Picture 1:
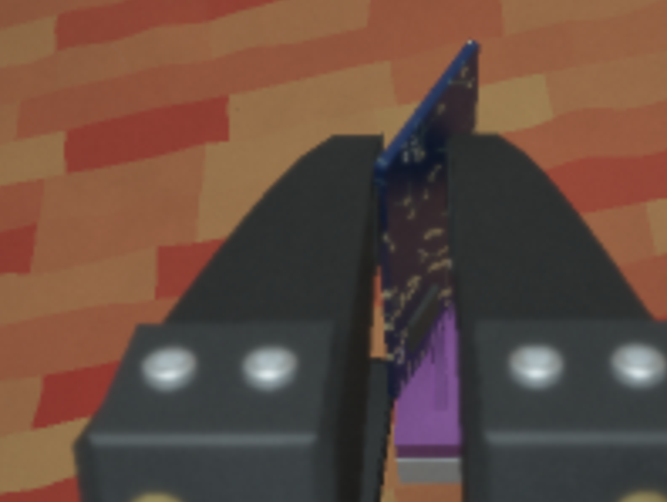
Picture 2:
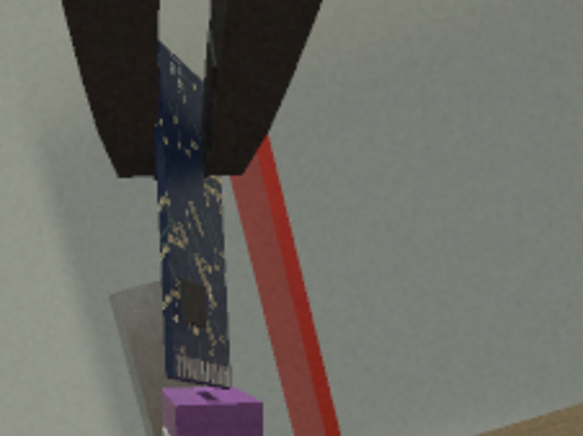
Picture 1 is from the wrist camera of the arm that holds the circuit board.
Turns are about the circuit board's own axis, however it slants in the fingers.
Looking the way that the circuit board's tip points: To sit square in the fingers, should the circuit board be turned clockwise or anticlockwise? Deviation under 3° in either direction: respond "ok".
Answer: anticlockwise
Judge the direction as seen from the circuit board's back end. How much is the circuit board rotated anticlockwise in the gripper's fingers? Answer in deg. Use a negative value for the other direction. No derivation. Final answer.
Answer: -29
